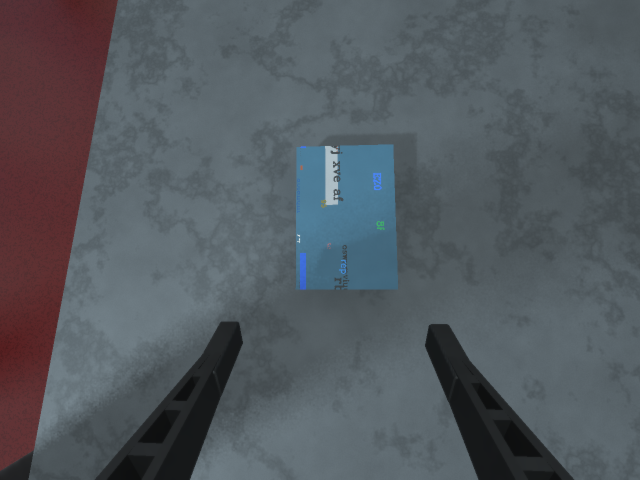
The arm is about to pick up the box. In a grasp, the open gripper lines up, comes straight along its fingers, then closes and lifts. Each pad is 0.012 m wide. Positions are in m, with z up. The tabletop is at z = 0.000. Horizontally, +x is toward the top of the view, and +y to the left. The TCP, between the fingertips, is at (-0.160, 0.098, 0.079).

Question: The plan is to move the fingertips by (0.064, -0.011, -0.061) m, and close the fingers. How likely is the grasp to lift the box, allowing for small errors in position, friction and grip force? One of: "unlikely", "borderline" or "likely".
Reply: likely

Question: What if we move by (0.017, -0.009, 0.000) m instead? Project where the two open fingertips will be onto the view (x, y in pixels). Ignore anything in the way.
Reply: (261, 297) and (444, 299)
